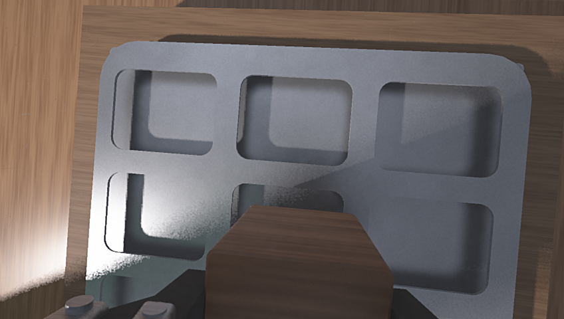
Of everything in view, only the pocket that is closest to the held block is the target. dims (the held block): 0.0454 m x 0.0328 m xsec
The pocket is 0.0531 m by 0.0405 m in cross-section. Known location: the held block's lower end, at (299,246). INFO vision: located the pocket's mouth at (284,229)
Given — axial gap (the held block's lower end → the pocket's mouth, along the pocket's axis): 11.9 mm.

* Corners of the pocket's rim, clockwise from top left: (233,182), (345,192), (338,279), (226,265)
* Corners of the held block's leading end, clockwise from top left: (251,205), (355,215), (348,288), (246,276)
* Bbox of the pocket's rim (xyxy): [226, 182, 345, 279]
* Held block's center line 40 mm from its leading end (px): (294,300)
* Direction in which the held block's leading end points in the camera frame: [0.10, -0.06, 0.99]
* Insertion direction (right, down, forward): [0.10, 0.00, 0.99]
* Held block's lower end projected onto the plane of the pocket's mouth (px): (300,238)
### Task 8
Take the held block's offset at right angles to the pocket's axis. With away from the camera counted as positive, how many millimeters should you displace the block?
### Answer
-2.2 mm
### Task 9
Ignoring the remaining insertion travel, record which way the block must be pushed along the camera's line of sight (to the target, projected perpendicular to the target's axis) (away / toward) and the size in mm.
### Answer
Toward, 2.2 mm
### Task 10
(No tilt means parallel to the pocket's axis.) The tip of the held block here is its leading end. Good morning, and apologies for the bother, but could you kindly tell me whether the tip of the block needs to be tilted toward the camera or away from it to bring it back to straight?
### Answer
Away
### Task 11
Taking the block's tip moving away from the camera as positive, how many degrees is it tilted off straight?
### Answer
-3°
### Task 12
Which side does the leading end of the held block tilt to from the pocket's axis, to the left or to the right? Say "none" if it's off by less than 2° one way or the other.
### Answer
none
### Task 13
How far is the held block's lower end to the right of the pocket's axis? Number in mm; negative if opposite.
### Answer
8.0
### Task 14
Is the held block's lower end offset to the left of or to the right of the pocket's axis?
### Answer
Right
